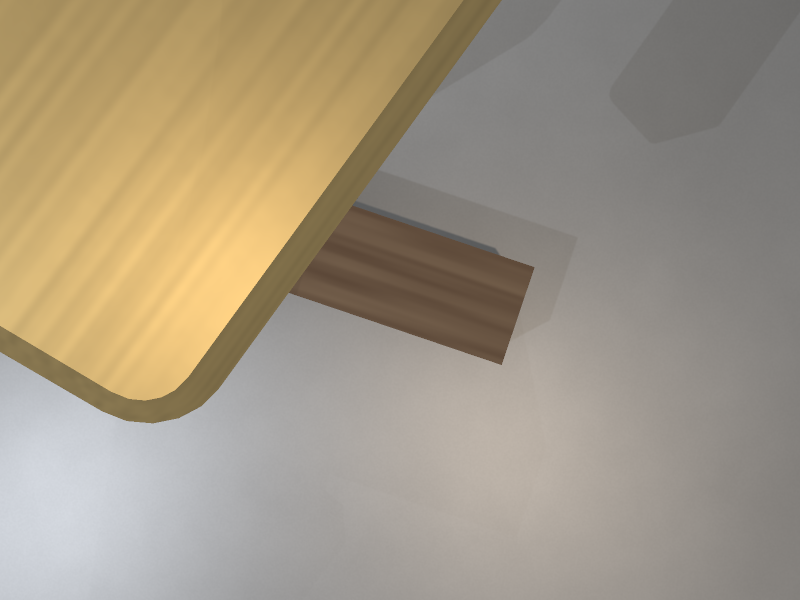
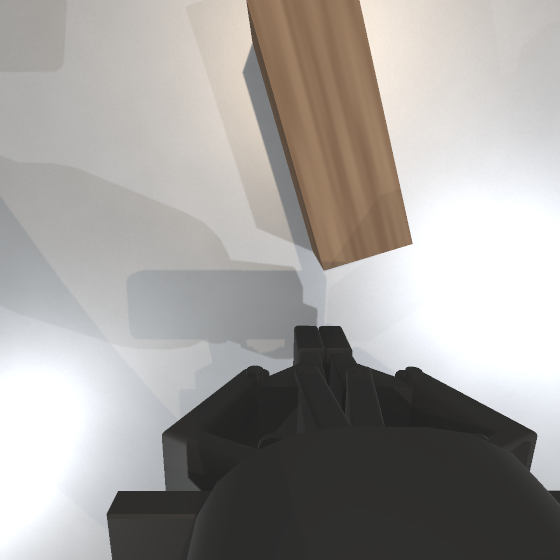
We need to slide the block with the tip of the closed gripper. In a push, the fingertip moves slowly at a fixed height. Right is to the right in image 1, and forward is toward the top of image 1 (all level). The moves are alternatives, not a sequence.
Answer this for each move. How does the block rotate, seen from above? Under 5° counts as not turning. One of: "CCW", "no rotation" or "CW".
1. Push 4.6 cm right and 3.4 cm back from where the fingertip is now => no rotation
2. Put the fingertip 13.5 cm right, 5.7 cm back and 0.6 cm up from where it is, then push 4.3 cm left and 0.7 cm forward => no rotation
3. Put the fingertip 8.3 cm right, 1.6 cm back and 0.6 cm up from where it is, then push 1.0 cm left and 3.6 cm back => CW
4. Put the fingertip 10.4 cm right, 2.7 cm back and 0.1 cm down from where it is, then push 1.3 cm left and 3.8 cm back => CW
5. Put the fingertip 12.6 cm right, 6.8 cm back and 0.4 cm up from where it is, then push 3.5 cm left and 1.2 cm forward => no rotation
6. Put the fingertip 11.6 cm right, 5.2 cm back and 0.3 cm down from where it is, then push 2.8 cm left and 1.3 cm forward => CCW
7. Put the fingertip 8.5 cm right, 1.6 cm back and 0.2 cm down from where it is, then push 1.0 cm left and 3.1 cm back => CW
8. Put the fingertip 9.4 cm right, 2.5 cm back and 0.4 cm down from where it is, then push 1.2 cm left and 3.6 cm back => CW
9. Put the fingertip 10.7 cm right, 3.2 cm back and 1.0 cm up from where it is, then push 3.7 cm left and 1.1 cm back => CW
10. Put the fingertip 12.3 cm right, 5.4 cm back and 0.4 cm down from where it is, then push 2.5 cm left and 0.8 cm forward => no rotation
